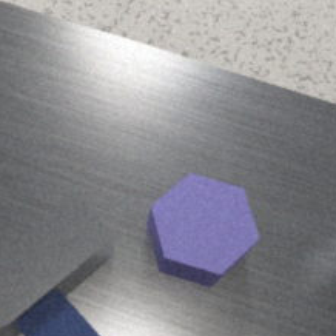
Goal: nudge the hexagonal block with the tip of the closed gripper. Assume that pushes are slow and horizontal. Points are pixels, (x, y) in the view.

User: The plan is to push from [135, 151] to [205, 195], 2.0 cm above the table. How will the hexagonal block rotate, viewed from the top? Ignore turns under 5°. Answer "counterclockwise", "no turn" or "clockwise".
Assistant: clockwise
